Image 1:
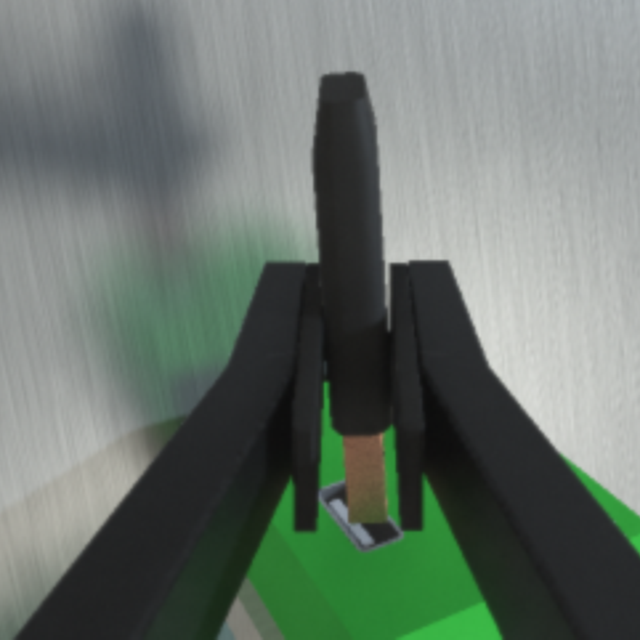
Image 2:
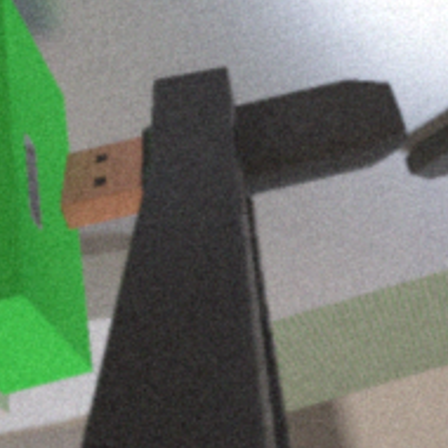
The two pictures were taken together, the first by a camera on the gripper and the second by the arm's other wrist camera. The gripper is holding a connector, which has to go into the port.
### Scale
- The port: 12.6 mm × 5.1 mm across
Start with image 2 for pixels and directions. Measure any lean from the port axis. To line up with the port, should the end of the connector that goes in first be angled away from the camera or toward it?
toward
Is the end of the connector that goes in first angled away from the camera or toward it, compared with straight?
away
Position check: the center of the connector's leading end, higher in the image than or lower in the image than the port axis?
lower
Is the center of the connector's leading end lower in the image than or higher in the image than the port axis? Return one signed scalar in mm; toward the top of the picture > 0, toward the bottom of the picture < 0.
-2.6
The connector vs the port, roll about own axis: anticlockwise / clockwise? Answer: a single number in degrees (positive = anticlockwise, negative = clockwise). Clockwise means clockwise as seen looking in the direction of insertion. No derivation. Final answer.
-27
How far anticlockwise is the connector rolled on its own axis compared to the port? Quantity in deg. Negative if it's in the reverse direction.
-27
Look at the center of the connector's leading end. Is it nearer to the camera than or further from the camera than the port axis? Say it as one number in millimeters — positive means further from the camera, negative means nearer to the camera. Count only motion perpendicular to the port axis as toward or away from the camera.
-1.3
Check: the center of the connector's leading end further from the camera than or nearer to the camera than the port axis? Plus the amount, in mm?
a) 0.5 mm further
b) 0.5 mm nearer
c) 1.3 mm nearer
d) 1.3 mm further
c
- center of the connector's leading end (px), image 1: x=367, y=489
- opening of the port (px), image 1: x=357, y=513
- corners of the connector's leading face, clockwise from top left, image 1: x=348, y=458, x=385, y=456, x=388, y=523, x=348, y=525
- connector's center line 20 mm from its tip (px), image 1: x=357, y=335
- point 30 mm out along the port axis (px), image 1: x=348, y=280
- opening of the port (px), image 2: x=32, y=180
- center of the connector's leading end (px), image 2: x=67, y=190
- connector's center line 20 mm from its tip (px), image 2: x=200, y=159
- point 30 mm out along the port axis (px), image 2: x=230, y=130
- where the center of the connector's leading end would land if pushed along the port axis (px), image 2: x=34, y=199
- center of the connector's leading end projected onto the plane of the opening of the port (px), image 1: x=369, y=526
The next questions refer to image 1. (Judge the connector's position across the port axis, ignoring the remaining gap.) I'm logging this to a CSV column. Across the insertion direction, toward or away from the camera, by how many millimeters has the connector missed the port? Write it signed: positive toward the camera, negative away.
2.6
